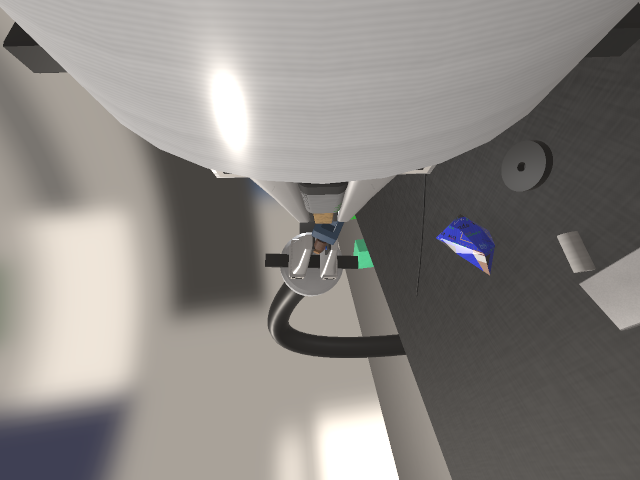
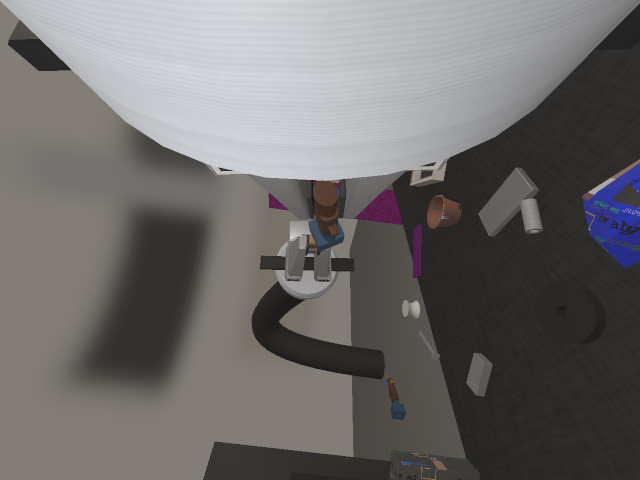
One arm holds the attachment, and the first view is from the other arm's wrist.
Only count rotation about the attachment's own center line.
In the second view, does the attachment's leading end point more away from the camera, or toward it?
Away

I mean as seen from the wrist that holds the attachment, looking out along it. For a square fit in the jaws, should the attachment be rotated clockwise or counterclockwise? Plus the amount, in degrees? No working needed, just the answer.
Clockwise, 22.9°
